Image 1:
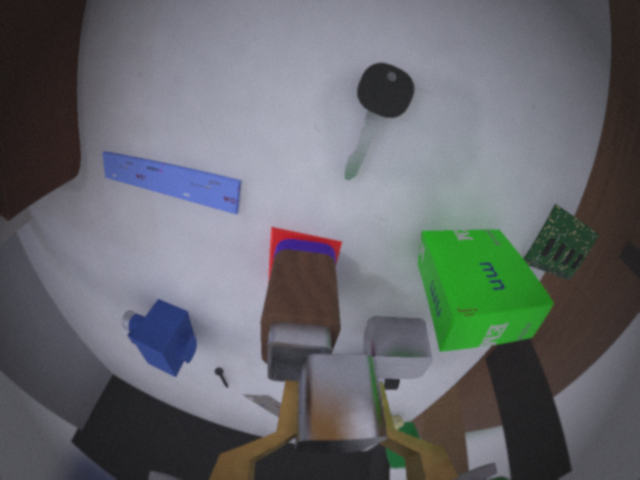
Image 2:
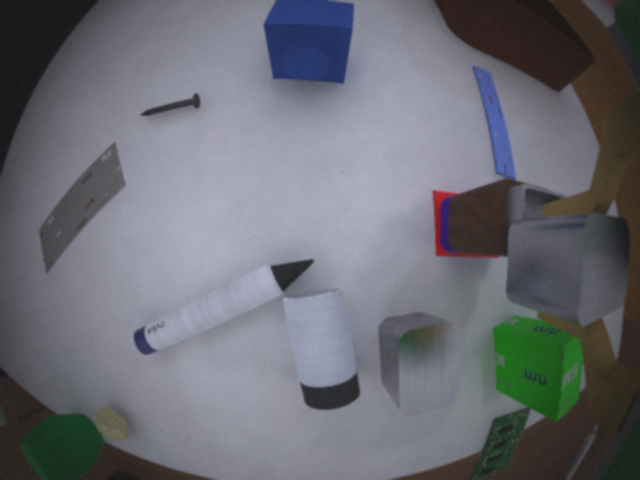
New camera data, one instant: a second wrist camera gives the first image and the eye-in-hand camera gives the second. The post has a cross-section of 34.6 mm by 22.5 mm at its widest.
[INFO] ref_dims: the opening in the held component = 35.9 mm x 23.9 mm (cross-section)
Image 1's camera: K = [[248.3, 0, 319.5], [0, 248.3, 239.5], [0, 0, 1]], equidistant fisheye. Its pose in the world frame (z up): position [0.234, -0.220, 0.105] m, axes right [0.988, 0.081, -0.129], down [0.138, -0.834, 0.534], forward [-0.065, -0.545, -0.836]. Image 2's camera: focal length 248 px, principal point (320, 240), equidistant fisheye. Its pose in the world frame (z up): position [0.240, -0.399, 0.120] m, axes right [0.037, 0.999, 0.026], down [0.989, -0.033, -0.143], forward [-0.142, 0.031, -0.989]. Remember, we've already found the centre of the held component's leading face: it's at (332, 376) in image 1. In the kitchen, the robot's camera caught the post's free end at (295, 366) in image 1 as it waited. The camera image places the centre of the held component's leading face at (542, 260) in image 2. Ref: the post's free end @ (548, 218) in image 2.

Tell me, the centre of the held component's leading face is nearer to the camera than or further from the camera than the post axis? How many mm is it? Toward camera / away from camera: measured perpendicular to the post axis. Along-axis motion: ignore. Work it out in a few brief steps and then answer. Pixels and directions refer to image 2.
Image 2: leading end at (542, 260), post at (548, 218)
Image 1: leading end at (332, 376), post at (295, 366)
Let g be the gap along the axis, d the offset away from image 2's camera, and s the offset downward in image 2
s ≈ 15.4 mm
In image 2 it looks -3.6 mm out along the axis: 0.81 g + 0.58 d - 0.05 s = -3.6
In image 1 it looks 3.6 mm out along the axis: 0.89 g - 0.45 d = 3.6
Solving: g = 0.9 mm, d = -6.2 mm
So: nearer, 6.2 mm

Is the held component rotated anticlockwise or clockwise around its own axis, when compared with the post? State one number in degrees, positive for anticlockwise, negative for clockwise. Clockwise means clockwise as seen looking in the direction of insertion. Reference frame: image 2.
3

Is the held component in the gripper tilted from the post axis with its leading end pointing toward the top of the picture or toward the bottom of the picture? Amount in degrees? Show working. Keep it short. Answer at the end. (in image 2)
Leading end at (542, 260)
30 mm back along its center line: (609, 266)
If it were straight, that would be at (609, 265)
The difference has a component of 0.6 px toward the bottom of the picture
At about 3.56 px/mm, that's 0.6 / 3.56 = 0.2 mm
Its back end leans asin(0.2 / 30) = 0° that way
So: 0°

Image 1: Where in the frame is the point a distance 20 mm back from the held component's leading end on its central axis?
(334, 421)

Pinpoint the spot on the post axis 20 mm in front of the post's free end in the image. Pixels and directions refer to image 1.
(293, 414)

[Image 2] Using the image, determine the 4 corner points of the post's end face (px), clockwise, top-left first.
(520, 182), (568, 196), (569, 249), (521, 246)

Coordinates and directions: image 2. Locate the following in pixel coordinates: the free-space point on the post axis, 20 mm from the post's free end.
(589, 214)

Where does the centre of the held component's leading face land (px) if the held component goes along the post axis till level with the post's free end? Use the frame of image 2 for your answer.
(540, 260)

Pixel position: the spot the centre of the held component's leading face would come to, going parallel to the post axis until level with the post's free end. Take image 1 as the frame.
(332, 374)

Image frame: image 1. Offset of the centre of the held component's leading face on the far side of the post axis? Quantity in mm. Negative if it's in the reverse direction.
7.4

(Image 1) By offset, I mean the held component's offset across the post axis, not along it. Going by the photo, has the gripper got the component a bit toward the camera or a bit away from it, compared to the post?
A bit away from the camera, 7.4 mm.
